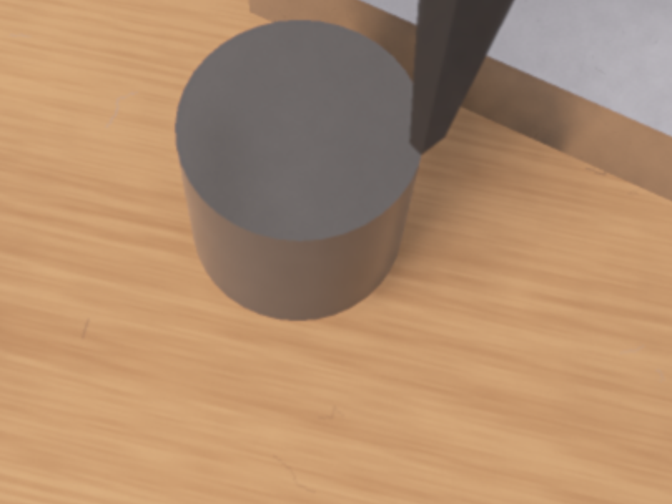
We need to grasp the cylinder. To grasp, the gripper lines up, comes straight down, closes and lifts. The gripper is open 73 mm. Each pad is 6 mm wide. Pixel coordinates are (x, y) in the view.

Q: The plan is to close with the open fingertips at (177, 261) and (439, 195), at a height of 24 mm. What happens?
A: It's held firmly, and lifts cleanly.
